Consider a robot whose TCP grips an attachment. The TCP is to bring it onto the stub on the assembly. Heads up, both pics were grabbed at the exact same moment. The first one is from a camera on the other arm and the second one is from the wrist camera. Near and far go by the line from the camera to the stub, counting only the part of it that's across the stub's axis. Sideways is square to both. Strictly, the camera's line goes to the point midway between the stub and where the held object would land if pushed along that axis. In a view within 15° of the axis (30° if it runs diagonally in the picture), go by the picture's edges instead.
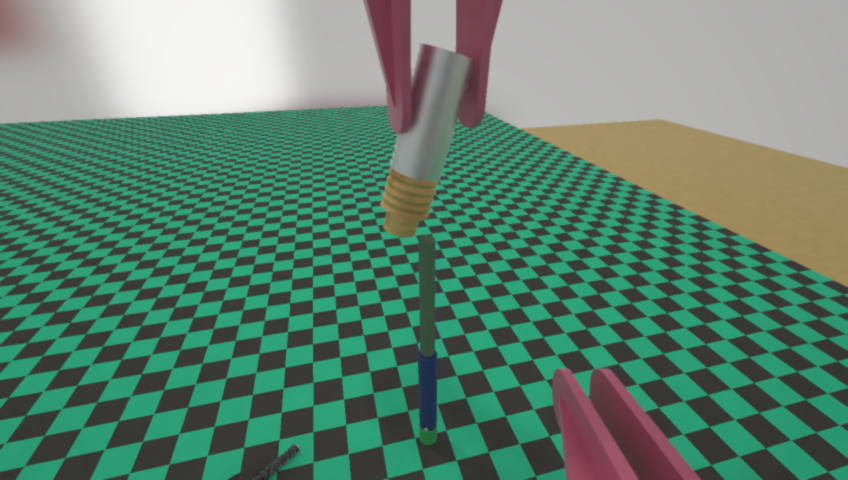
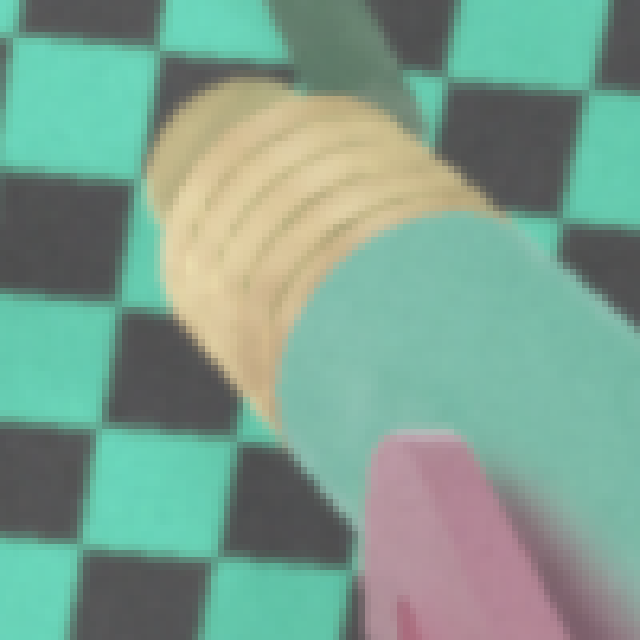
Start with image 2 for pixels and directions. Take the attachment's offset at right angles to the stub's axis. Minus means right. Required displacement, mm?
-9 mm
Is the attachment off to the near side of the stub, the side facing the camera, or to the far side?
near
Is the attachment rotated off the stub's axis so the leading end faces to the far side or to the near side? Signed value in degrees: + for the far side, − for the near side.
-7.6
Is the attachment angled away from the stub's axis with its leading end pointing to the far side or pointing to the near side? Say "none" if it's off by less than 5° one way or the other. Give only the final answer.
near side
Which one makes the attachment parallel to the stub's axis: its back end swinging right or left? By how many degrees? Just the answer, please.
15.2° left
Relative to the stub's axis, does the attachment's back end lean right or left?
right
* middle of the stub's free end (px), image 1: [426, 236]
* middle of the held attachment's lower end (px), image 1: [399, 230]
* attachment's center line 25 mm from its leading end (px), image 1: [417, 163]
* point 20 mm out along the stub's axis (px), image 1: [426, 186]
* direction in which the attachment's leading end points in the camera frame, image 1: [-0.27, 0.89, 0.36]
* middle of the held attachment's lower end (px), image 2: [232, 164]
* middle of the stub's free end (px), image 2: [382, 141]
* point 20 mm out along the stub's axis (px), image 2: [468, 311]
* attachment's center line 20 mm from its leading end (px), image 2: [402, 337]
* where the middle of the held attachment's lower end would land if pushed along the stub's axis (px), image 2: [220, 132]
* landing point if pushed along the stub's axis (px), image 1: [399, 240]
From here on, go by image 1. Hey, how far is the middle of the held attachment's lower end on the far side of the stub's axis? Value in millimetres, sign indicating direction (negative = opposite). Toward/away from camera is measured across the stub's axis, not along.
-3
